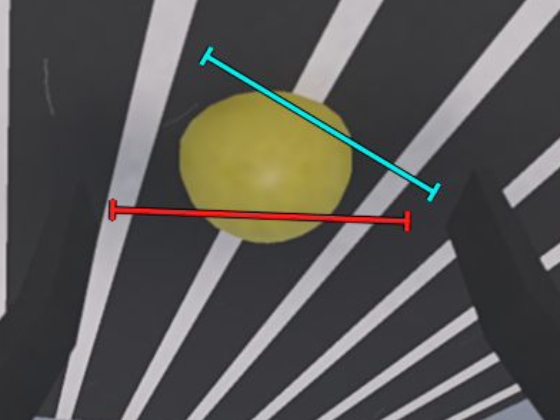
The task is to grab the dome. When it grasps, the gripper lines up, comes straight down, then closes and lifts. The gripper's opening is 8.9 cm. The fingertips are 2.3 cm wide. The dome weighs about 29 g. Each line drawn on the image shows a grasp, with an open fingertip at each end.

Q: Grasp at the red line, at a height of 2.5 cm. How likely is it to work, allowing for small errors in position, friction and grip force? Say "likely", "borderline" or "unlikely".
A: unlikely
